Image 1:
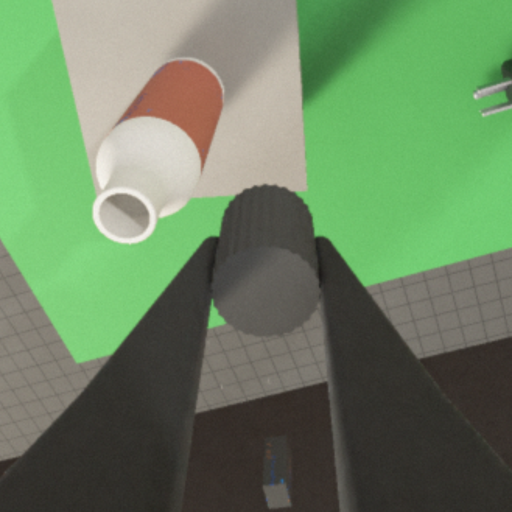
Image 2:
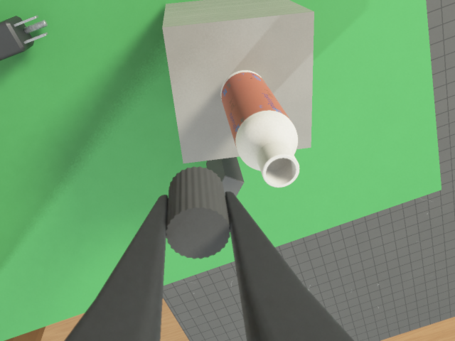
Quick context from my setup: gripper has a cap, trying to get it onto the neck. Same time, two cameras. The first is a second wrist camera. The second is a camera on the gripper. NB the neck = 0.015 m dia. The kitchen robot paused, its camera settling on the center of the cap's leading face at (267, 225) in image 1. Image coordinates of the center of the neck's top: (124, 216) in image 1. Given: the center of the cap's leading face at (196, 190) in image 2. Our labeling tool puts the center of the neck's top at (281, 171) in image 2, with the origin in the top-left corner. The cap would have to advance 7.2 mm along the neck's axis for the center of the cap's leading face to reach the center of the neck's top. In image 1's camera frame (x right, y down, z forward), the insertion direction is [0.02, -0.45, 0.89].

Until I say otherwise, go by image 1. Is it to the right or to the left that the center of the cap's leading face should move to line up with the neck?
left

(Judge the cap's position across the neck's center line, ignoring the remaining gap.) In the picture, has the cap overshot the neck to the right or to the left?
It has overshot to the right.
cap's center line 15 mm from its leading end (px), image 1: (266, 261)
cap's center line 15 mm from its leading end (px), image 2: (197, 213)
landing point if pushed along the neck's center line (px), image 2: (195, 180)

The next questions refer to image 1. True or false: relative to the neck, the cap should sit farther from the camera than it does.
True

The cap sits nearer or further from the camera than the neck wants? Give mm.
Nearer, 12.1 mm.
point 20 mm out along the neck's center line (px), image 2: (294, 199)
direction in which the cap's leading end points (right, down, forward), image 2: [-0.09, -0.48, 0.87]
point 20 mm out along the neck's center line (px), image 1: (101, 260)
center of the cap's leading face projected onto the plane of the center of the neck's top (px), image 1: (268, 210)

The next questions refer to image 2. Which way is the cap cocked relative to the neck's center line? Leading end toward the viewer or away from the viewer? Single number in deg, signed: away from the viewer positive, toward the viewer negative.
0
